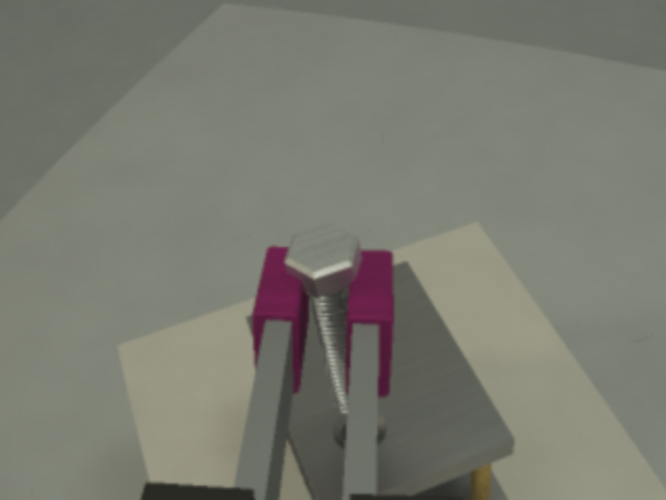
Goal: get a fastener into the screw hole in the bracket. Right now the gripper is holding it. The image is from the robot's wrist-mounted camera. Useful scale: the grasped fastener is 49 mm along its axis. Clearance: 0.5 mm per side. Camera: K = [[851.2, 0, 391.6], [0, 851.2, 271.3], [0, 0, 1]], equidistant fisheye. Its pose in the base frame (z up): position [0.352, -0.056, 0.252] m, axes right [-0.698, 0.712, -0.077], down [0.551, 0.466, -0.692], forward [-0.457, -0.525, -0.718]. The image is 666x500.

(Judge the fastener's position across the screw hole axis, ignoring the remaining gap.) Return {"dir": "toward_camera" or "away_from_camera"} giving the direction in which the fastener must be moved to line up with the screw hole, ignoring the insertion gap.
{"dir": "toward_camera"}

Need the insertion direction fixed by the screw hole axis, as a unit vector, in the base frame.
[0.00, 0.00, -1.00]

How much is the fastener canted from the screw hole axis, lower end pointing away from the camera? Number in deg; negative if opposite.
0

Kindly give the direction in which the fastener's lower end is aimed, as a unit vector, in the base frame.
[0.00, 0.00, -1.00]

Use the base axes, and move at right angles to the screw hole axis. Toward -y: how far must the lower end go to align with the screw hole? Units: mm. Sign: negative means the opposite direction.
-3

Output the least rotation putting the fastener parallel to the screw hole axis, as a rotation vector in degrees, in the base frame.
[0, 0, 0]

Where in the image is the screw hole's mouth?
(359, 429)

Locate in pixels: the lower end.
(351, 402)

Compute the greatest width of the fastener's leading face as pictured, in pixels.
34 px

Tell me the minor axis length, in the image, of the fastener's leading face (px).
28 px

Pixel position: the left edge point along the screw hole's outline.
(340, 433)

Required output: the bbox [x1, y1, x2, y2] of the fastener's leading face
[334, 388, 368, 416]

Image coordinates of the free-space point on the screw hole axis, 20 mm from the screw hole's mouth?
(349, 376)

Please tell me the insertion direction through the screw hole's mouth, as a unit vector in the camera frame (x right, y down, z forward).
[0.08, 0.69, 0.72]

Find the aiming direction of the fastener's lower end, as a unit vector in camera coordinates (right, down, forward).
[0.08, 0.69, 0.72]

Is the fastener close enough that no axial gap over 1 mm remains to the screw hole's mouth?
No

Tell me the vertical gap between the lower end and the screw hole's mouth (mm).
6 mm

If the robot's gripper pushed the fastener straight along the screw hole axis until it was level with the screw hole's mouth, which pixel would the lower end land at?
(354, 417)

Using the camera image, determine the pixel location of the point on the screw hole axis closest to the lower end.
(356, 414)
